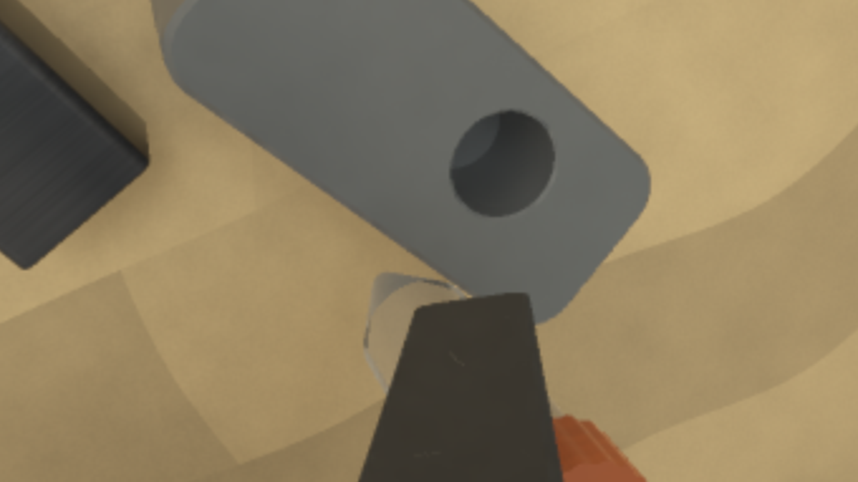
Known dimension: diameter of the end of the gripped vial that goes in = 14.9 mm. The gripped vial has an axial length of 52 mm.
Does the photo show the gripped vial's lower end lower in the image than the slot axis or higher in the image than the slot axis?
Lower
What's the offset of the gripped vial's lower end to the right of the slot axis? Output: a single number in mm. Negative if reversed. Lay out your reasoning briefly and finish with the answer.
Tip at x=384, y=283, slot at x=505, y=166
Gap along the axis ≈ 6.7 mm
Pushed straight in, it lands at x=372, y=263
Its miss has a component of 135.8 px left
Scale that way ≈ 6.44 px/mm
Offset = 135.8 / 6.44 = 21.1 mm
=> -21.1
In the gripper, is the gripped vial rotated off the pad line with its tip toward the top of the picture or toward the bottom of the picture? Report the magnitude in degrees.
0 degrees
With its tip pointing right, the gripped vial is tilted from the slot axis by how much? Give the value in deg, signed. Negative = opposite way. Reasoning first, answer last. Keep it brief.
Tip at x=384, y=283
10 mm back along its center line: x=409, y=319
If it were straight, that would be at x=405, y=317
The difference has a component of 4.9 px right
At about 7.47 px/mm, that's 4.9 / 7.47 = 0.7 mm
Its back end leans asin(0.7 / 10) = 4° that way, so its tip points left
=> -4
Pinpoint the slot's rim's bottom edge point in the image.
x=505, y=217
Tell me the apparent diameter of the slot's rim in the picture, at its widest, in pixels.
112 px
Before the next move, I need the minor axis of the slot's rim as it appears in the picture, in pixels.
96 px
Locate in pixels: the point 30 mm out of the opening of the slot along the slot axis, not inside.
x=598, y=246
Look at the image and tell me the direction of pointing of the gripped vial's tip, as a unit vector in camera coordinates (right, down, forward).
[-0.43, -0.28, 0.86]
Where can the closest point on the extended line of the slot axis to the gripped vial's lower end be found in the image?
x=523, y=181
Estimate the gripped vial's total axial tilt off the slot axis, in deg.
4 degrees
